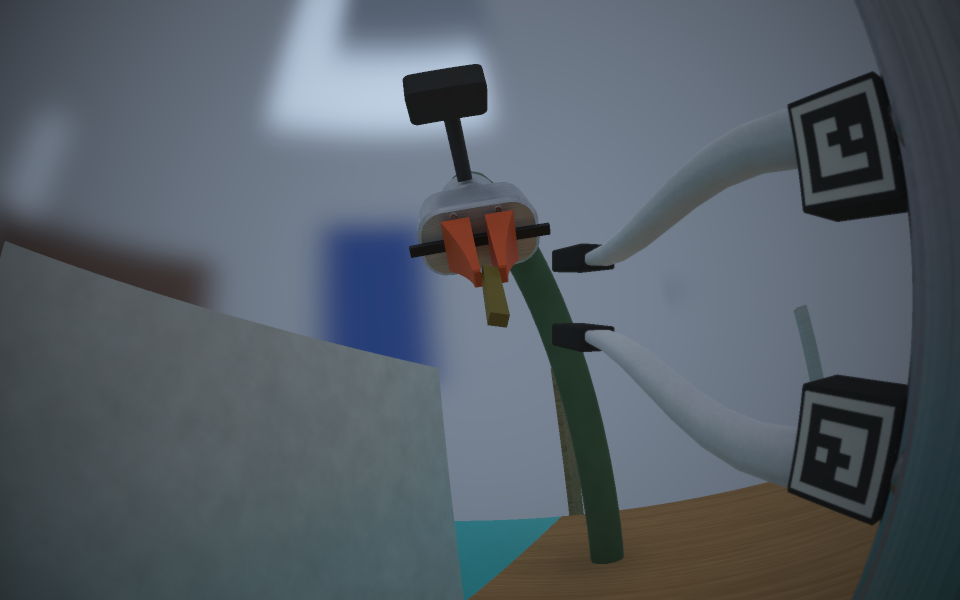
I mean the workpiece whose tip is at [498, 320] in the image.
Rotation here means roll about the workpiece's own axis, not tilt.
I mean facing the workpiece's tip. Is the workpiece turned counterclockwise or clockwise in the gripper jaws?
Clockwise
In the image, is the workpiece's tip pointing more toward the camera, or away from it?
Toward
